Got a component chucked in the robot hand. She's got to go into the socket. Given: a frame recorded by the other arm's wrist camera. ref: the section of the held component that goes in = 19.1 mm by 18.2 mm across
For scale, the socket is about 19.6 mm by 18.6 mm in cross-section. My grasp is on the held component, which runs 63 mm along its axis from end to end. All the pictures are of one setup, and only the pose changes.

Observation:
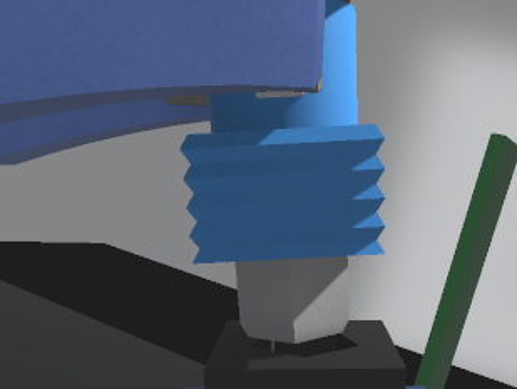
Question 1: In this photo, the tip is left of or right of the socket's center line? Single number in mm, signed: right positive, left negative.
-2
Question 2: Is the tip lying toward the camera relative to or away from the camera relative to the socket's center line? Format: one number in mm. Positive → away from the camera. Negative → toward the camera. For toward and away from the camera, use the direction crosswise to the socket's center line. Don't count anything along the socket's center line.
-1
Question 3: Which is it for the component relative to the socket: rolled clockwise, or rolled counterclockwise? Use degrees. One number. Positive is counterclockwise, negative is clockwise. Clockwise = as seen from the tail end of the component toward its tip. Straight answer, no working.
0
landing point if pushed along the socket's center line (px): x=295, y=342
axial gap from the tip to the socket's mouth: 2 mm

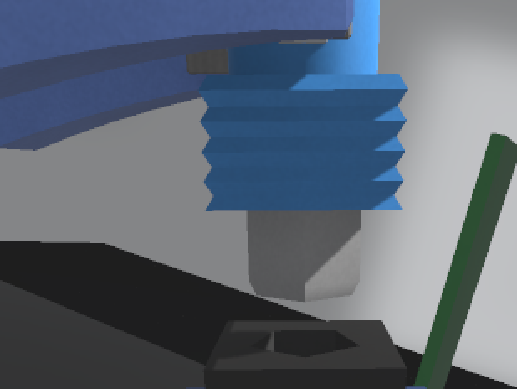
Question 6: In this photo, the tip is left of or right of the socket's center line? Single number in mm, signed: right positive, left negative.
0
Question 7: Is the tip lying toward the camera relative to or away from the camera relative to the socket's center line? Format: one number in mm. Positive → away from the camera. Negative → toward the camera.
0
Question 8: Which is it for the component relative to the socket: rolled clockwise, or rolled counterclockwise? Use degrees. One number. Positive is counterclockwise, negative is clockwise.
0
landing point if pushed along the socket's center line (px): x=304, y=341
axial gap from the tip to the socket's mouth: 9 mm

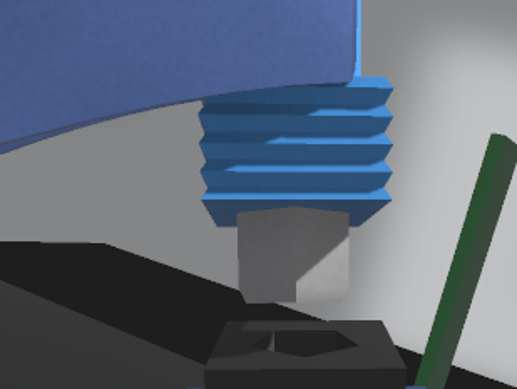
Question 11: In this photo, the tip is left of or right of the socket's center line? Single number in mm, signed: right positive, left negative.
-2
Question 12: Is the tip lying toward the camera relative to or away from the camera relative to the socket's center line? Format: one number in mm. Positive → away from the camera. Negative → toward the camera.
0
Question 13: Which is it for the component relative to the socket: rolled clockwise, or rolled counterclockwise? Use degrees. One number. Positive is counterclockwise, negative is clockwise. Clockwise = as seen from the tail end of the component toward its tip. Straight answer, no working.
+4
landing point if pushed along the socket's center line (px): x=293, y=342
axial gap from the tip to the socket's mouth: 7 mm

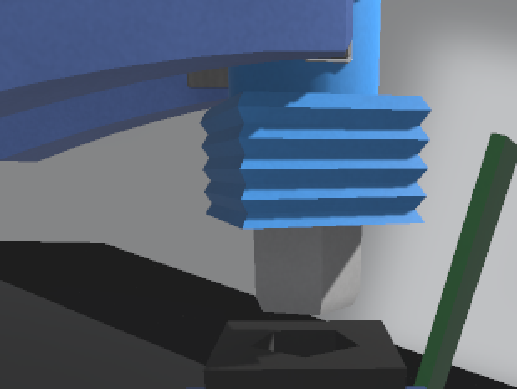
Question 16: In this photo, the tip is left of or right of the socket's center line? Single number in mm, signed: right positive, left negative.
0
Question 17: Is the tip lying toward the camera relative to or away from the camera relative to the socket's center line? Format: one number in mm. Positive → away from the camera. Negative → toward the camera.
0
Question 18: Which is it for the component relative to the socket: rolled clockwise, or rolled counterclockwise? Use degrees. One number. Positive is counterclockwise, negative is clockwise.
+17
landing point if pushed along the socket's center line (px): x=304, y=341
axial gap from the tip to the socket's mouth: 7 mm

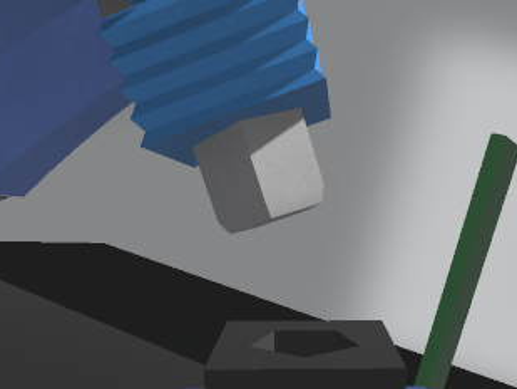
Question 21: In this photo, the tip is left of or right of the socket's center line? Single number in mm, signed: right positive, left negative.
-5
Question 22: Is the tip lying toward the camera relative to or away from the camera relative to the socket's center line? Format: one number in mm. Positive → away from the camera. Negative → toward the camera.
+3
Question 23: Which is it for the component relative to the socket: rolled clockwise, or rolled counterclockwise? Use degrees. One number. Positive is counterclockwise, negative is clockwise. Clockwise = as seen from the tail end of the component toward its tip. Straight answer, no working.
-3
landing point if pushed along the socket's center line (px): x=279, y=338
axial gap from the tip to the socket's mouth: 22 mm

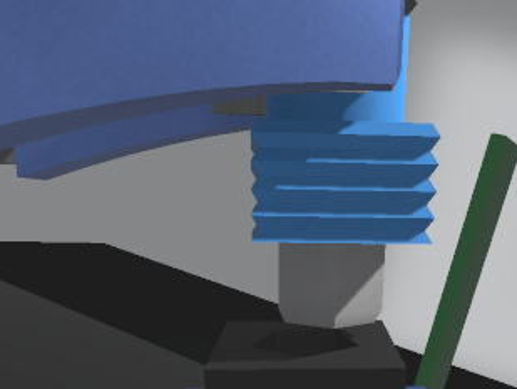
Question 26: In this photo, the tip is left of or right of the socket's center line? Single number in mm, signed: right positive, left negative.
+4
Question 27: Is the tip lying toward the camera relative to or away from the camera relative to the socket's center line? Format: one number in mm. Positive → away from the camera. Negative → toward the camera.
+5
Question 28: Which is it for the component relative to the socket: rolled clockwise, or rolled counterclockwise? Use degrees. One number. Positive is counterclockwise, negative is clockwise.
+4
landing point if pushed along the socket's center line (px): x=328, y=334
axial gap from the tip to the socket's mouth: 3 mm

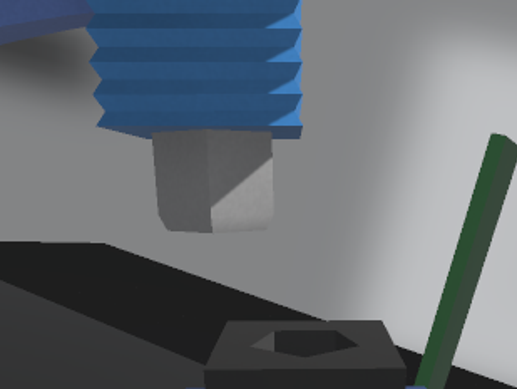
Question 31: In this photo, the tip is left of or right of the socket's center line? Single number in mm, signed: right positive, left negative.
-15
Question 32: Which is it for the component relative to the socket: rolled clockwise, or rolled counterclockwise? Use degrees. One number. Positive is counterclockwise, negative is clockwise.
+1
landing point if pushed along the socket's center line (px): x=225, y=342
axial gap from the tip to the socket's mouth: 20 mm

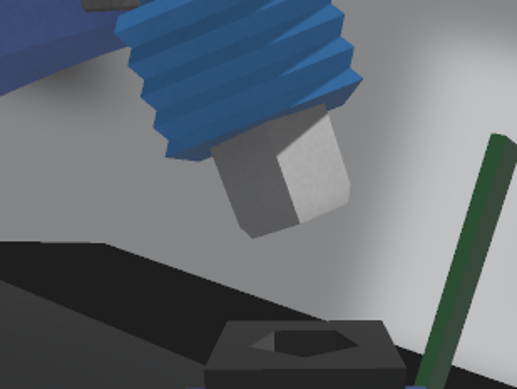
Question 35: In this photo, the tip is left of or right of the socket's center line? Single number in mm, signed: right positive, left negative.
-1
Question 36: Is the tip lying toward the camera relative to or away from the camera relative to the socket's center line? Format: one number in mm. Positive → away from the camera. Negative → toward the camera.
-3
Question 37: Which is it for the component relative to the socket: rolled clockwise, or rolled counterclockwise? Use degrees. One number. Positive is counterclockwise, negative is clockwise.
+1
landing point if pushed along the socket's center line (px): x=300, y=345
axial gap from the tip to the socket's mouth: 22 mm
